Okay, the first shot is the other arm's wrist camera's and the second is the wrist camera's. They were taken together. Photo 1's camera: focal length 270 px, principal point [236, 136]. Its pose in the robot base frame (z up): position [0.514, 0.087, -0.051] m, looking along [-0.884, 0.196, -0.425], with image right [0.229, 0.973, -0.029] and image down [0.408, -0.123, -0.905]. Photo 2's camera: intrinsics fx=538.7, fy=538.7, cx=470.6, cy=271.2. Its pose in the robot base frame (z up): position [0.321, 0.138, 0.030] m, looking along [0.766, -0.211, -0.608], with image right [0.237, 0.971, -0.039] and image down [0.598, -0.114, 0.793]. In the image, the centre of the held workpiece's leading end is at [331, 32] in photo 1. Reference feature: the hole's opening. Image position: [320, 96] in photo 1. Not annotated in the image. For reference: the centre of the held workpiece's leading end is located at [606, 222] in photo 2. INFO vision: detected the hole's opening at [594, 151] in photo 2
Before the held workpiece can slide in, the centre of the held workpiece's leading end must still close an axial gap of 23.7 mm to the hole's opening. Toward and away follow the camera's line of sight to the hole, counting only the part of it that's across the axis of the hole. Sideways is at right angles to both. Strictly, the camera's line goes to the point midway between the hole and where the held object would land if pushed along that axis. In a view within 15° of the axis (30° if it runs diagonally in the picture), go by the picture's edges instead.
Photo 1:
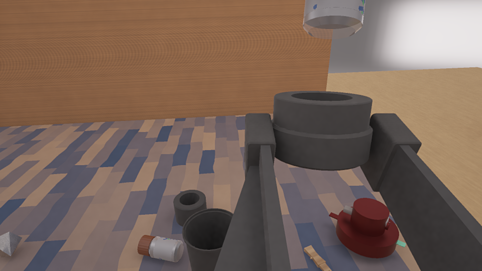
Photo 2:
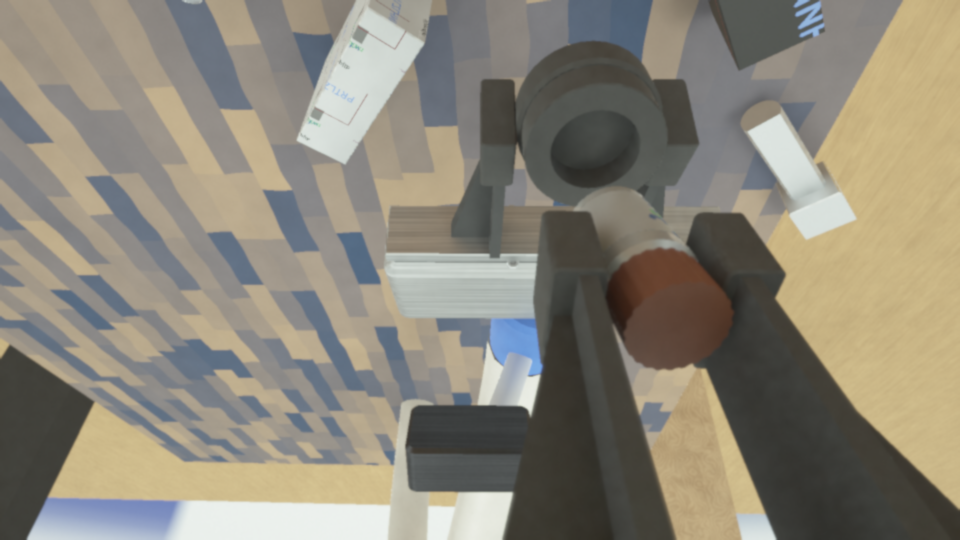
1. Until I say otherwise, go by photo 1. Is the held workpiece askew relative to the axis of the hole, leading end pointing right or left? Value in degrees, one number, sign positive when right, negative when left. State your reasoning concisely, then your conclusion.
Leading end at [331, 32]
10 mm back along its center line: [334, 3]
If it were straight, that would be at [333, 1]
The difference has a component of 0.6 px right
At about 3.01 px/mm, that's 0.6 / 3.01 = 0.2 mm
Its back end leans asin(0.2 / 10) = 1° that way, so its leading end points left
Final answer: -1
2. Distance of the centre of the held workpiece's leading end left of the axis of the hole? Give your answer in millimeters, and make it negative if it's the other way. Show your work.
Leading end at [331, 32], hole at [320, 96]
Gap along the axis ≈ 23.7 mm
Pushed straight in, it lands at [324, 98]
Its miss has a component of 4.1 px right
Scale that way ≈ 2.67 px/mm
Offset = 4.1 / 2.67 = 1.5 mm
Final answer: -1.5
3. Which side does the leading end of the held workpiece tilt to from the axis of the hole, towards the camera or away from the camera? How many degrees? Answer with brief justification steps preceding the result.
If it were straight, the held workpiece would be seen about 94° from end-on
It's seen about 108° from end-on
Its back end leans 108 - 94 = 14° away from the camera, so its leading end points towards the camera
Final answer: towards, 14 degrees
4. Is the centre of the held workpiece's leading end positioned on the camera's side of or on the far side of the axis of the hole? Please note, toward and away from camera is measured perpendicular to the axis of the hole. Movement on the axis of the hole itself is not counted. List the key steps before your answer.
Photo 1: leading end at [331, 32], hole at [320, 96]
Photo 2: leading end at [606, 222], hole at [594, 151]
Let g be the gap along the axis, d the offset away from photo 1's camera, and s the offset to the right in photo 1
s ≈ 1.5 mm
In photo 1 it looks 22.8 mm out along the axis: 0.99 g + 0.13 d = 22.8
In photo 2 it looks 17.0 mm out along the axis: 0.55 g - 0.64 d + 0.54 s = 17.0
Solving: g = 23.7 mm, d = -4.9 mm
Final answer: camera's side
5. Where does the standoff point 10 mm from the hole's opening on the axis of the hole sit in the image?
[323, 70]
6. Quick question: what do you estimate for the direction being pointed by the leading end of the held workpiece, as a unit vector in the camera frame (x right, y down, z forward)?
[-0.09, 0.99, 0.06]
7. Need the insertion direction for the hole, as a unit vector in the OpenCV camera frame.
[0.00, 0.96, 0.28]
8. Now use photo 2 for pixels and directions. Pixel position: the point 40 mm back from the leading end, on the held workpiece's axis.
[673, 320]
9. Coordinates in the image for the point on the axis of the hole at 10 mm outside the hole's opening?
[601, 172]
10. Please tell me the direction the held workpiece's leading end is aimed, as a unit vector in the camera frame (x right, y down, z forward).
[-0.08, -0.51, 0.86]
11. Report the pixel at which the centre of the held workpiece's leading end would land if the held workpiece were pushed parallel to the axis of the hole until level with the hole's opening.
[591, 168]
